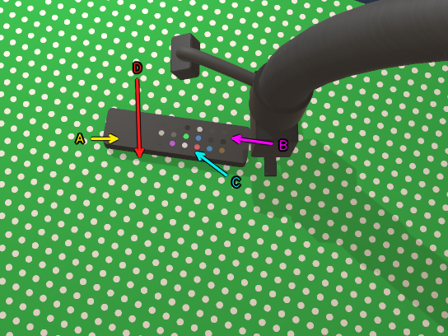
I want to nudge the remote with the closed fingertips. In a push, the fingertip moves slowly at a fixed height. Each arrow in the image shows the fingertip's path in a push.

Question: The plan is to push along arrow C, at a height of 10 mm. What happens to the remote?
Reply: It slides, and turns counterclockwise by about 10° (seen from above).
